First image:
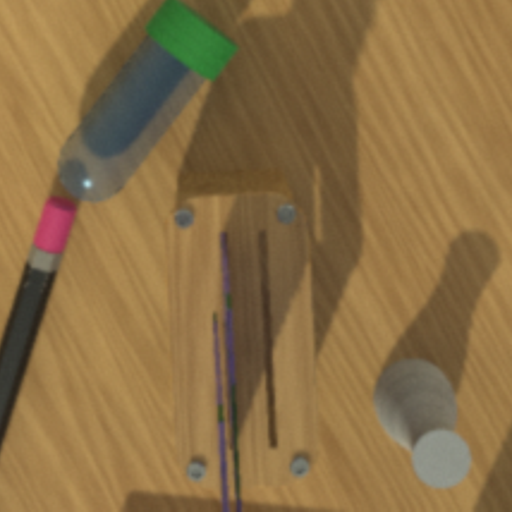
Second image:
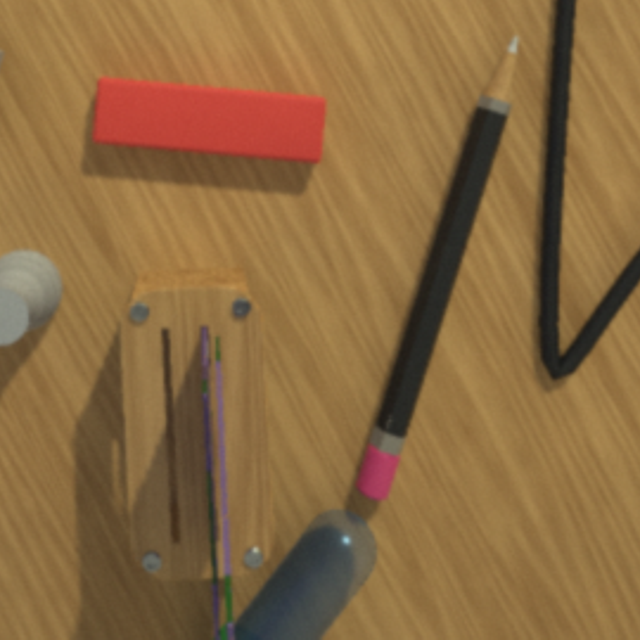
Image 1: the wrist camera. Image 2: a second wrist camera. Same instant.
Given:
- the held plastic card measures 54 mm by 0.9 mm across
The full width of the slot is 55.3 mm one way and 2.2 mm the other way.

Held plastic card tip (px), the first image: x=220, y=440
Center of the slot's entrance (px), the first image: x=267, y=339
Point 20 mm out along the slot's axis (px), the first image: x=273, y=373
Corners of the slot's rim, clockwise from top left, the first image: x=258, y=231, x=266, y=230, x=277, y=447, x=269, y=447
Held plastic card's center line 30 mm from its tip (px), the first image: x=223, y=489
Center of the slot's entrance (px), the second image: x=170, y=435
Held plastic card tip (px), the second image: x=222, y=448
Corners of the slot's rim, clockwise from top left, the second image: x=161, y=329, x=169, y=328, x=180, y=542, x=171, y=543
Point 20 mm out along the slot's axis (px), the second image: x=167, y=466
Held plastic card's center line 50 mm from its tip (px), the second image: x=230, y=609
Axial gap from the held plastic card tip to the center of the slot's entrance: 33 mm
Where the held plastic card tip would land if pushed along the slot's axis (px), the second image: x=220, y=400
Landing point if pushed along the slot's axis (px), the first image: x=217, y=375
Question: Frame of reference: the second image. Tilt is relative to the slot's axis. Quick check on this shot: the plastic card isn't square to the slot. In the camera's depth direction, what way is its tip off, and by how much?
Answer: Toward the camera, 11°
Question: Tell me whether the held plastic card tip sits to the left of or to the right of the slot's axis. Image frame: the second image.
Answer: Right
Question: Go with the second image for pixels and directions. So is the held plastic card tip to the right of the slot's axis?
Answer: Yes
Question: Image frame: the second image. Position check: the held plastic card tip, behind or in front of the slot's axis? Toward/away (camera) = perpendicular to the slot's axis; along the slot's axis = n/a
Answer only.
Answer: In front
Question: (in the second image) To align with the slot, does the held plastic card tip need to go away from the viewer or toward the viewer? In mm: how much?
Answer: Away, 9 mm
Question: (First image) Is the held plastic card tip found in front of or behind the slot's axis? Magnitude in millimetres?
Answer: Behind, 8 mm
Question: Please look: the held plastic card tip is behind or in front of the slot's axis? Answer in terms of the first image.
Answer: Behind
